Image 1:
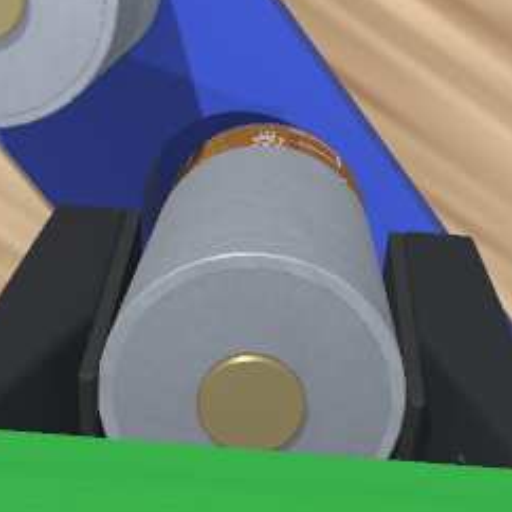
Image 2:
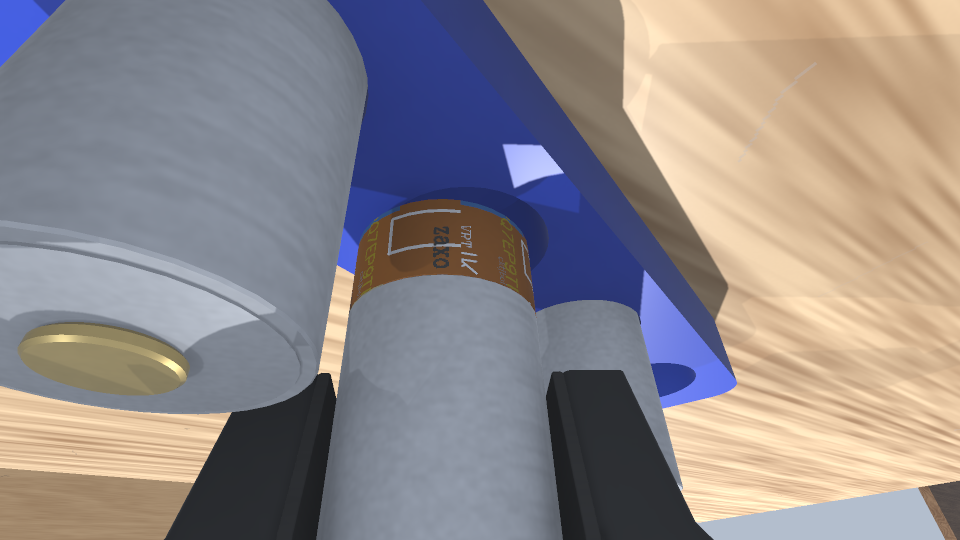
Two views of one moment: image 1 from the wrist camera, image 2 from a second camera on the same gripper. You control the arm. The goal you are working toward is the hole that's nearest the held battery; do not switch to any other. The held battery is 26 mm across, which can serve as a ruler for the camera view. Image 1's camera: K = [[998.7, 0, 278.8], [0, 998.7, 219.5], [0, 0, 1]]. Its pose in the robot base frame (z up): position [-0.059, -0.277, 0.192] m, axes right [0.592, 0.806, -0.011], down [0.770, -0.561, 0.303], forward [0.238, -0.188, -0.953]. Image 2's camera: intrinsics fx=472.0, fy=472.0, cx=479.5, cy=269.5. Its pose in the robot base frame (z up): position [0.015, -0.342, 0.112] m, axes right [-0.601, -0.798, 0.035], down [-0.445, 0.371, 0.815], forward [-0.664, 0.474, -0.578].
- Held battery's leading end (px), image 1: [265, 219]
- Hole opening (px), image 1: [241, 209]
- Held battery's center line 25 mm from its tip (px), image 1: [260, 289]
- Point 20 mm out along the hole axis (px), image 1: [233, 260]
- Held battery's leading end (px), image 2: [444, 255]
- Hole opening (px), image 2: [465, 246]
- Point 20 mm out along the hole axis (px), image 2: [467, 363]
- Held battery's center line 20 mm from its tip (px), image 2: [443, 377]
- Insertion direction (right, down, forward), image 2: [-0.04, -0.82, 0.58]
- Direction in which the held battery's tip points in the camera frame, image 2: [-0.04, -0.82, 0.58]
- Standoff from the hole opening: 2.2 mm
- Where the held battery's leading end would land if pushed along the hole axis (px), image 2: [444, 244]
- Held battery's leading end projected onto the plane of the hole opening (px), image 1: [266, 214]
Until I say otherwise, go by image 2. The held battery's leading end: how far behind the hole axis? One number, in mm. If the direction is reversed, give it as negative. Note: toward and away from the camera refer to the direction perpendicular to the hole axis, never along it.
-0.6
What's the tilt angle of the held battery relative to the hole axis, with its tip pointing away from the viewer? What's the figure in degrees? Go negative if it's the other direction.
0
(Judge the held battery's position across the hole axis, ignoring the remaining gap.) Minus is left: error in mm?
-3.3 mm
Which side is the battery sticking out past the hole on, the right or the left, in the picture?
left
